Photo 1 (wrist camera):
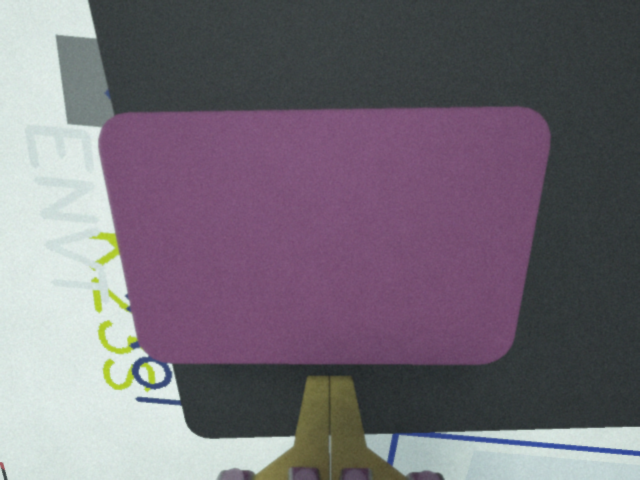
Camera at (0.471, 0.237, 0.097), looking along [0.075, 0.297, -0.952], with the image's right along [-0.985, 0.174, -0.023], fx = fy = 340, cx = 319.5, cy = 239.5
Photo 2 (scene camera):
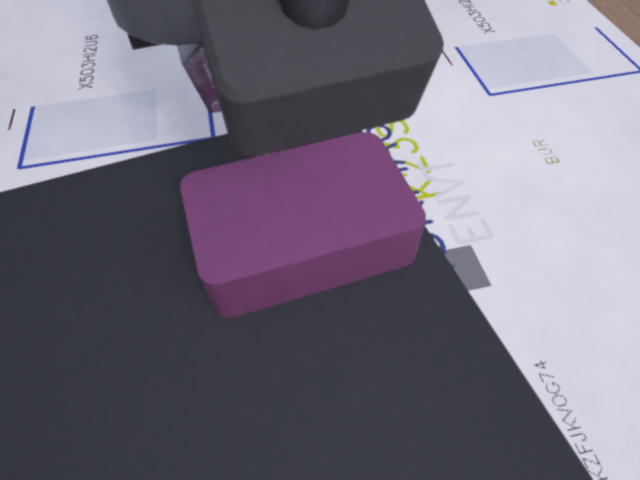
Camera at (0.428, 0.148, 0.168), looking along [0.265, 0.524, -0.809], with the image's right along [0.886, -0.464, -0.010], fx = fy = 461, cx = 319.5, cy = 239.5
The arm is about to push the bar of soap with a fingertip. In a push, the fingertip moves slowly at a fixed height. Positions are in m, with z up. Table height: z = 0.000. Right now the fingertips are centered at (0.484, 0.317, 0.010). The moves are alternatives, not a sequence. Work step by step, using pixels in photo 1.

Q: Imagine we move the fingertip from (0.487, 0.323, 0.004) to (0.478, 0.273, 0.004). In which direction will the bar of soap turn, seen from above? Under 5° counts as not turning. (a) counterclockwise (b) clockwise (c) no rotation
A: Center of mass: (322, 234)
Path: (325, 402) to (323, 262)
The line of the push goes through the center of mass.
That leaves almost no lever to turn it.
Answer: c

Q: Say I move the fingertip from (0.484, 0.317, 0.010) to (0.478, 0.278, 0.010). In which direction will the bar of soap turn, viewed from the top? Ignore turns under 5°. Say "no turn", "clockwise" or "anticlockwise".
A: Center of mass: (322, 234)
Path: (329, 400) to (329, 287)
Looking along the push, its line passes 0.002 m right of the center of mass.
That leaves almost no lever to turn it.
Answer: no turn

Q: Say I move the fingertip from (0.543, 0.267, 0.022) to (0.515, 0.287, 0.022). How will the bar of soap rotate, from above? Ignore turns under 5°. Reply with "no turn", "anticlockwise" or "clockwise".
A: Center of mass: (322, 234)
Path: (62, 304) to (194, 356)
Looking along the push, its line passes 0.042 m right of the center of mass.
Pushing on the right turns it counterclockwise.
Answer: anticlockwise

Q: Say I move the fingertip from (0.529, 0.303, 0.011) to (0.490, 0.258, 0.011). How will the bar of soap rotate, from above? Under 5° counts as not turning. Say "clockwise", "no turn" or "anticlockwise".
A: Center of mass: (322, 234)
Path: (178, 386) to (269, 227)
Looking along the push, its line passes 0.013 m left of the center of mass.
Pushing on the left turns it clockwise.
Answer: clockwise

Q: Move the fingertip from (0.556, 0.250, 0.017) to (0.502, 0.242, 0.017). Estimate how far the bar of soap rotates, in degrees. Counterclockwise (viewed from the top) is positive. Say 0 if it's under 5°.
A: Center of mass: (322, 234)
Path: (2, 245) to (199, 178)
Looking along the push, its line passes 0.023 m left of the center of mass.
Pushing on the left turns it clockwise.
Answer: -8
